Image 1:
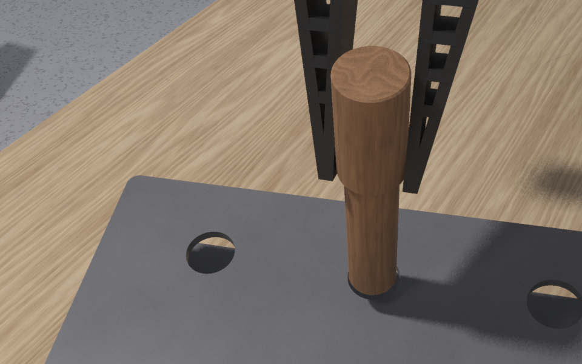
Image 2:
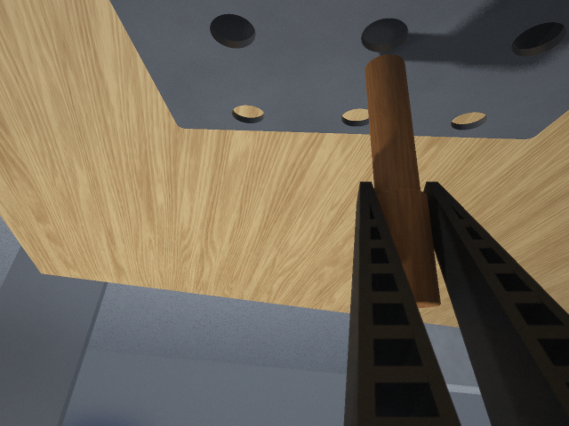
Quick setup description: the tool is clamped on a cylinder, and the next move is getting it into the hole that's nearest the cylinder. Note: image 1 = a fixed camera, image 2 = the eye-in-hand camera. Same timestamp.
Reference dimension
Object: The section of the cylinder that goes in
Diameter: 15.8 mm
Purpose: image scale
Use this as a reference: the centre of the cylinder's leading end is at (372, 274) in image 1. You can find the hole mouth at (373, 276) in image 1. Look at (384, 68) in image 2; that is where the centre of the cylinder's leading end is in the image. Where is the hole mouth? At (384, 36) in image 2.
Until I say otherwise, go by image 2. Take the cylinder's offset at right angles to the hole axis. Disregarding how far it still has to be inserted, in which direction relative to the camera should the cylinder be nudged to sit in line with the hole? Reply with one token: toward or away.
toward
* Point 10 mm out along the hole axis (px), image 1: (372, 261)
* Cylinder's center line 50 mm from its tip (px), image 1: (371, 182)
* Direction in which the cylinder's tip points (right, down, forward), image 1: [0.08, 0.61, 0.79]
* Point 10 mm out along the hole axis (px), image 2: (385, 56)
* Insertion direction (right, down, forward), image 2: [0.04, -0.95, 0.31]
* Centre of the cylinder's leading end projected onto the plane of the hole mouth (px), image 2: (383, 46)
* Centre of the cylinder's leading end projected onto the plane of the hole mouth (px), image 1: (373, 290)
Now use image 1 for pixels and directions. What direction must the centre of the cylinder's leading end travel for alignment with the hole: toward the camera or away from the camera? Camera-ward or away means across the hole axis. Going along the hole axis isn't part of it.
Away
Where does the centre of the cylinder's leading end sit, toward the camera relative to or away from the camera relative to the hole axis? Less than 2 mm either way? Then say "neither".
Toward
